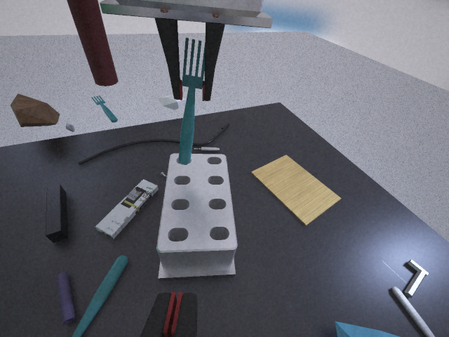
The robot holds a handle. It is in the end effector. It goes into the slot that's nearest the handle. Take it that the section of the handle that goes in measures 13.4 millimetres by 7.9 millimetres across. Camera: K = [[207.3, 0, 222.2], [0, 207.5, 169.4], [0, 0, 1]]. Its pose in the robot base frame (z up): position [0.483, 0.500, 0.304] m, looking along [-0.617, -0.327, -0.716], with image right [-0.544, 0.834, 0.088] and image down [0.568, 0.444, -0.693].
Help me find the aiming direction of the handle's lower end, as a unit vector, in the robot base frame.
[0.25, 0.05, -0.97]
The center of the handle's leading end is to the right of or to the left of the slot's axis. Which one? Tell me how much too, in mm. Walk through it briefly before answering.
Lower end at (184,163), slot at (182,180)
Gap along the axis ≈ 24.7 mm
Pushed straight in, it lands at (185,178)
Its miss has a component of 2.9 px to the right
Scale that way ≈ 0.84 px/mm
Offset = 2.9 / 0.84 = 3.5 mm
Answer: right, 3.5 mm
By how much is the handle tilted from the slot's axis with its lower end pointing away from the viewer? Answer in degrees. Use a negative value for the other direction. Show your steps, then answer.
If it were straight, the handle would be seen about 46° from end-on
It's seen about 59° from end-on
Its back end leans 59 - 46 = 13° away from the viewer, so its lower end points toward the viewer
Answer: -13
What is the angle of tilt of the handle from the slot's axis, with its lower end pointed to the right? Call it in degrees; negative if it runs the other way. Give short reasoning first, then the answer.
Lower end at (184,163)
50 mm back along its center line: (188,121)
If it were straight, that would be at (181,126)
The difference has a component of 7.2 px to the right
At about 1.03 px/mm, that's 7.2 / 1.03 = 7.0 mm
Its back end leans asin(7.0 / 50) = 8° that way, so its lower end points to the left
Answer: -8
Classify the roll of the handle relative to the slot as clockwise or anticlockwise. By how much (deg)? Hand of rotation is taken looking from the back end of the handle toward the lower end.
Hard to tell from this view: probably between 21 degrees clockwise and 8 degrees anticlockwise. I'd look again from closer, or from another side.
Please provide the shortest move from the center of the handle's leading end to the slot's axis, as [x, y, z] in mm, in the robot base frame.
[4.4, -0.5, 0.0]
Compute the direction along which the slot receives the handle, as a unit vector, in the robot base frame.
[0.00, 0.00, -1.00]
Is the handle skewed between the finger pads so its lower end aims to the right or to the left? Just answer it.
left
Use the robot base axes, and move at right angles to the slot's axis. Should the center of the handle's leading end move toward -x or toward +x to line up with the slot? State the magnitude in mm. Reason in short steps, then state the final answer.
Move to the right ≈ -3.4 mm, along [-0.69, 0.73, 0.00]
Move away from the viewer ≈ -2.9 mm, along [-0.73, -0.69, 0.00]
x: -3.4 × -0.69 + -2.9 × -0.73 = 4.5 mm
Answer: +x, 4.5 mm
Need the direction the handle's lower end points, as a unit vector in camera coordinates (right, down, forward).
[-0.18, 0.83, 0.52]
